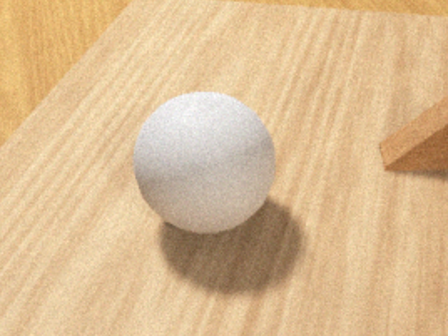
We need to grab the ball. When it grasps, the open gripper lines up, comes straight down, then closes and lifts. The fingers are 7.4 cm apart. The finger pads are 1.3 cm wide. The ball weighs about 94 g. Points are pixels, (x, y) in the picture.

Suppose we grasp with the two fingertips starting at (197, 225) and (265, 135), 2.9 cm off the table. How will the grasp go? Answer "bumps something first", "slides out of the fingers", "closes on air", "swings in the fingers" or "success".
success
